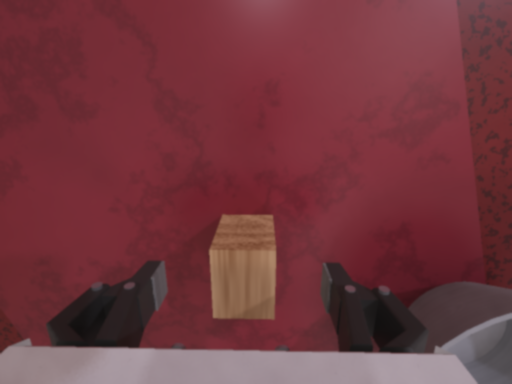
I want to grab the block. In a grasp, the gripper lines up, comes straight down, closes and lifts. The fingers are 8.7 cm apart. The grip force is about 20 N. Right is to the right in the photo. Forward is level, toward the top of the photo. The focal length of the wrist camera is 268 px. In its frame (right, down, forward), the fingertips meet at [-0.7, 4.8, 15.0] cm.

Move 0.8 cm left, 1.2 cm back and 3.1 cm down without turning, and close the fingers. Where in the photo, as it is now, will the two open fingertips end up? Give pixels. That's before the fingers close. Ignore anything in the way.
[172, 263] and [299, 265]

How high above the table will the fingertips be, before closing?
1.7 cm

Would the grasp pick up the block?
Yes.
